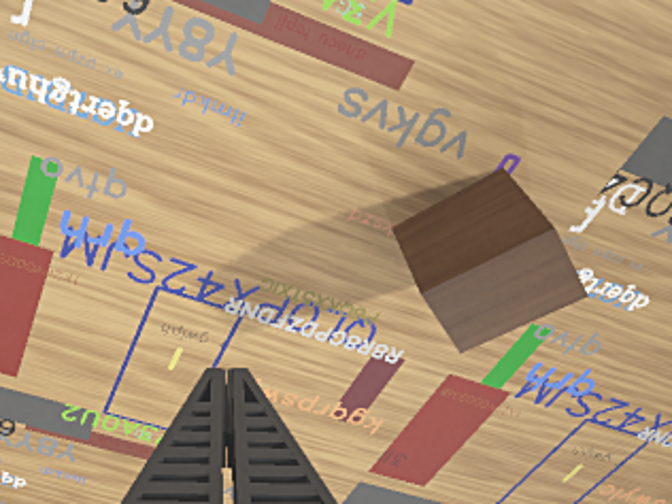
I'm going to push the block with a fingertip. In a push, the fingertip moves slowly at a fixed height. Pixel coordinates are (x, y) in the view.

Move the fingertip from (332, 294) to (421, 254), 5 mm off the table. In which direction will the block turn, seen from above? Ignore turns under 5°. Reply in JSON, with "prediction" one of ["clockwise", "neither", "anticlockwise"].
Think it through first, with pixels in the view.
In the view, it goes mostly right.
The center of mass is at (482, 259). Projected to the push's height, it's at (467, 235).
The push's line passes through the center of mass.
Pushing right, through the center of mass, slides it with almost no turn.
Answer: {"prediction": "neither"}
